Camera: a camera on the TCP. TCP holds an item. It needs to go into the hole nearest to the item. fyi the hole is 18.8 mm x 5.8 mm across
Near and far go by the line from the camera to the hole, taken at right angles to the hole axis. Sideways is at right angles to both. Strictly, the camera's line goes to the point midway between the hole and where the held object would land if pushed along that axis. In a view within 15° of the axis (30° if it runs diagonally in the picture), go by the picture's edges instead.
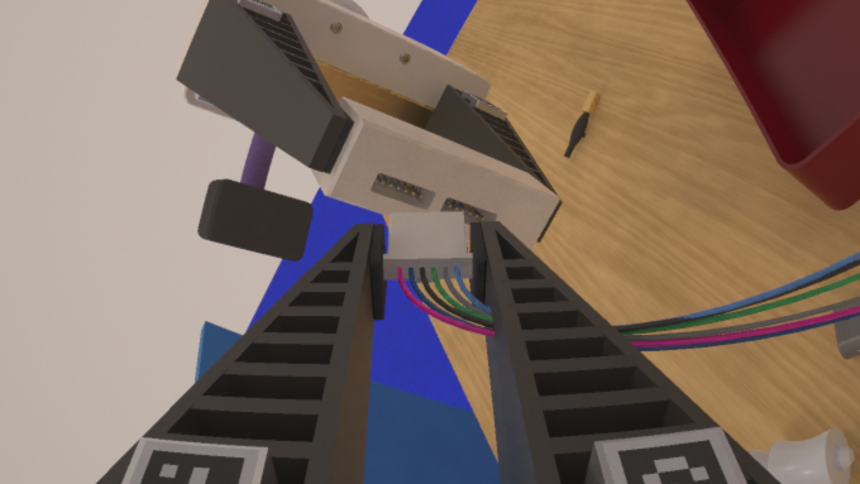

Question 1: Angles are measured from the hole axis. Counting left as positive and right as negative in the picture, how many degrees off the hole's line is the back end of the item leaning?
18°

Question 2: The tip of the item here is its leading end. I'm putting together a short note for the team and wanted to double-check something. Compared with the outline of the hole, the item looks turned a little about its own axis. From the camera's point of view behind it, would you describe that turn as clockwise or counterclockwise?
Counterclockwise

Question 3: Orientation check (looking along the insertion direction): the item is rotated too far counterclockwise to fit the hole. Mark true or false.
True
